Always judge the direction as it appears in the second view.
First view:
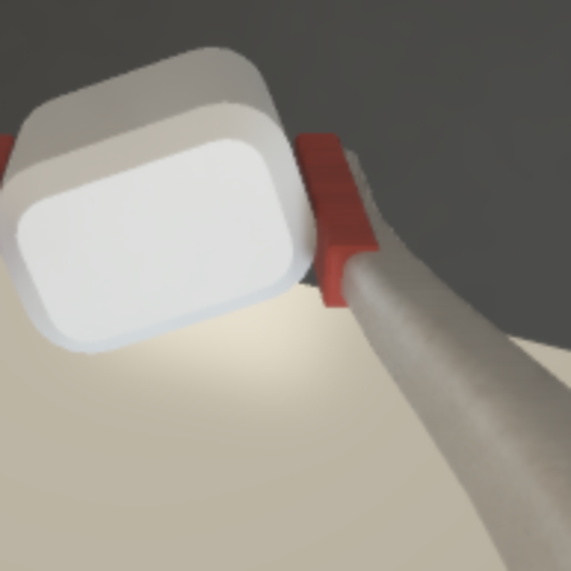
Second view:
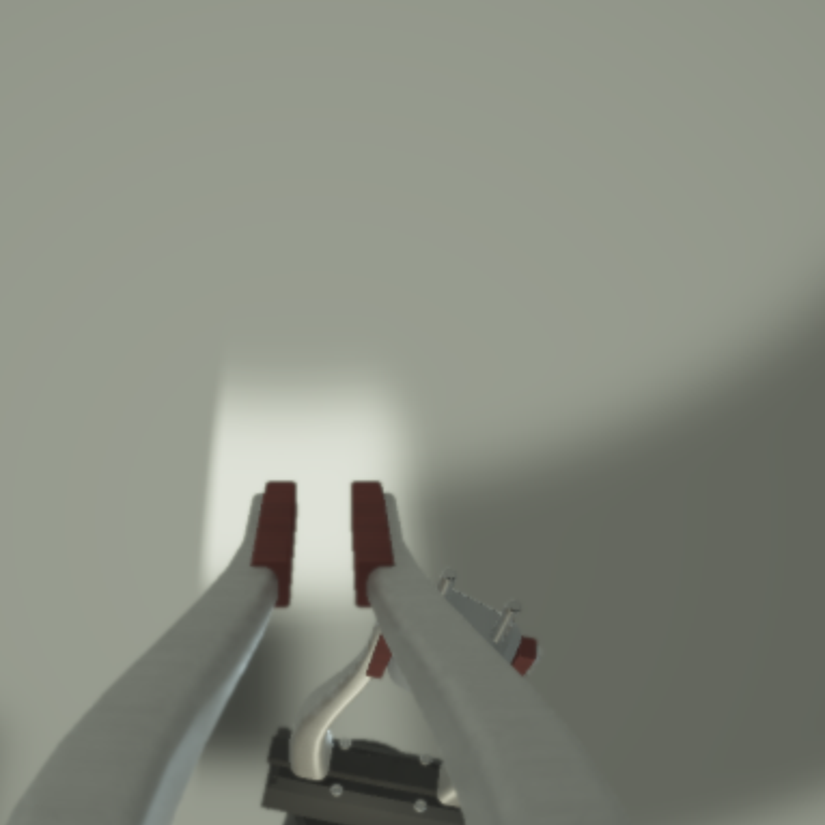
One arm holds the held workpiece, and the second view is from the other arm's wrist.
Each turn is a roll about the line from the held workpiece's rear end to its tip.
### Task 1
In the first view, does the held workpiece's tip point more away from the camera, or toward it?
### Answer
Away

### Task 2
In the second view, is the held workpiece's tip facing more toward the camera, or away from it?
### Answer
Toward

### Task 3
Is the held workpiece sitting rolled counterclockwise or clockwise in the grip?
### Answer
Clockwise

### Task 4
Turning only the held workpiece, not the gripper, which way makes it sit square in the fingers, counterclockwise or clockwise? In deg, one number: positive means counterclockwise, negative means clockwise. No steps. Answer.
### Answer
19
